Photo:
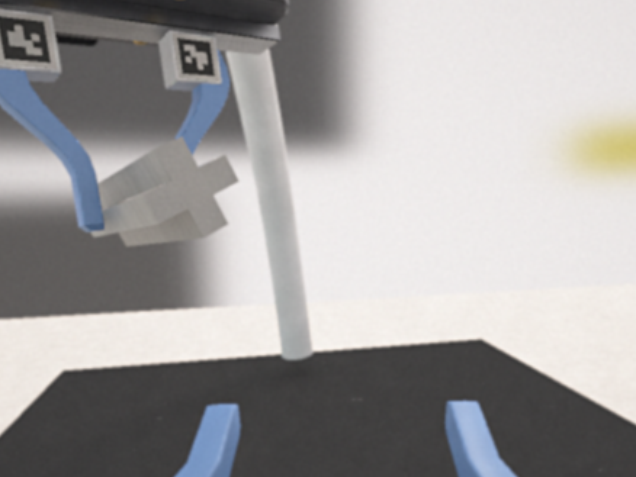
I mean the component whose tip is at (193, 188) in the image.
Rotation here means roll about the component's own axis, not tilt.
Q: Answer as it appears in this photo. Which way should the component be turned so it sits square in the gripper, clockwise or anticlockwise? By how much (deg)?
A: 22.1° clockwise
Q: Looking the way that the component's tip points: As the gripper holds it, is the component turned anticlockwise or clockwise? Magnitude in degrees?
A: 22.1° clockwise
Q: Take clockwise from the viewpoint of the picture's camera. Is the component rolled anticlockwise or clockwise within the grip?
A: anticlockwise
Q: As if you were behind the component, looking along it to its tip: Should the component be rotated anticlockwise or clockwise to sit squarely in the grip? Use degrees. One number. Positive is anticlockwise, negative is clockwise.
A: 22.1
